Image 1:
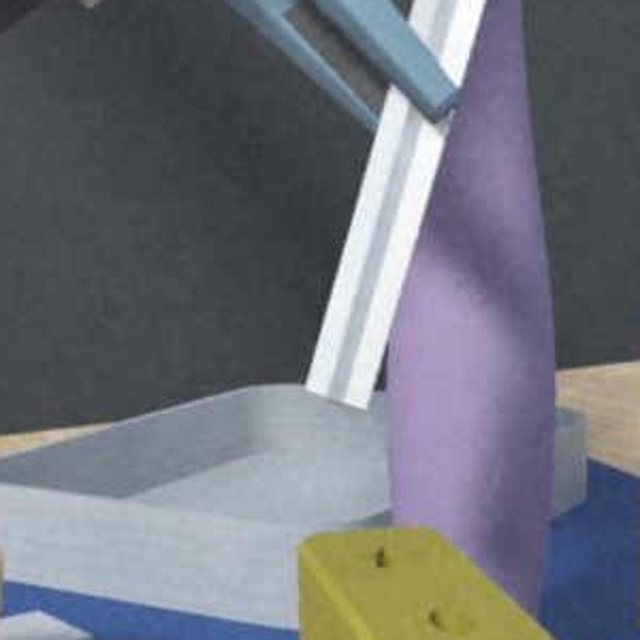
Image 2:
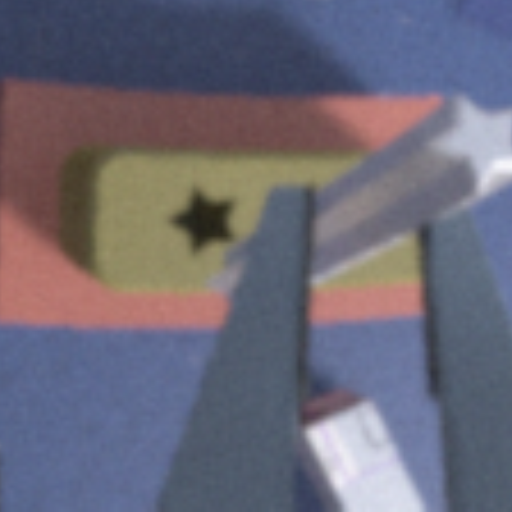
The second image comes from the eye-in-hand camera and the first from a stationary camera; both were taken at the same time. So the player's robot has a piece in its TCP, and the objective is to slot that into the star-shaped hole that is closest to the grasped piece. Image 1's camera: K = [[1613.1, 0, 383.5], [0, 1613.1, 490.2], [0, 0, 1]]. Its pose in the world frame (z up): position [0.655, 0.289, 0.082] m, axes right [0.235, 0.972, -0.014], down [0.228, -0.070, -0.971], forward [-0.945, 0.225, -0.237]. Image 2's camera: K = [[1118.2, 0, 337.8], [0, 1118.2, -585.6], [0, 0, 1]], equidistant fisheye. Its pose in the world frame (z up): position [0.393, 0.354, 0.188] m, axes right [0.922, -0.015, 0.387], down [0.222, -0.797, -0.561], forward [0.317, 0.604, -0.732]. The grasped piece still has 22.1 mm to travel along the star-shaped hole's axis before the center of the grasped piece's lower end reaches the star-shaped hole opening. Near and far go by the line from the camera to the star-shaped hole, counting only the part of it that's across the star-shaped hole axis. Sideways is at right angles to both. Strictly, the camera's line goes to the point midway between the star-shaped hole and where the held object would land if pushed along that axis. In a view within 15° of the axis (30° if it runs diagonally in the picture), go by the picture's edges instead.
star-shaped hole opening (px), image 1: (394, 557)
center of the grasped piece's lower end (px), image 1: (338, 402)
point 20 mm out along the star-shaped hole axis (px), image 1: (392, 417)
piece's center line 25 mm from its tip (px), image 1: (389, 225)
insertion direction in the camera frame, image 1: [0.01, 0.97, 0.24]
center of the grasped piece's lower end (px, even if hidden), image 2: (238, 283)
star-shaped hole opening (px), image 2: (205, 220)
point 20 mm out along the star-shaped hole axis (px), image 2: (249, 231)
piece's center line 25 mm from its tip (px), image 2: (308, 246)
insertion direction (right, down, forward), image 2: [-0.39, 0.56, 0.73]
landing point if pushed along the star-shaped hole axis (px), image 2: (191, 265)
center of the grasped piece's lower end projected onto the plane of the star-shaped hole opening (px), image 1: (341, 556)

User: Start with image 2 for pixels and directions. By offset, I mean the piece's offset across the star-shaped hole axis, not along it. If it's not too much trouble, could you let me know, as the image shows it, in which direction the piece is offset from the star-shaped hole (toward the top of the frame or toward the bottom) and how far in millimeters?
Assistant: Toward the bottom of the frame, 7.4 mm

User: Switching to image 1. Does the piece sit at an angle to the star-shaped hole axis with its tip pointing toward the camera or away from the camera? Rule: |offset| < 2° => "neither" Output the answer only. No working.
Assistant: toward

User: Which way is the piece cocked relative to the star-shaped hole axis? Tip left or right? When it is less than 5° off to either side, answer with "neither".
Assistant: left

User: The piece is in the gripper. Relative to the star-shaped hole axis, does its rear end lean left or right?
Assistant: right
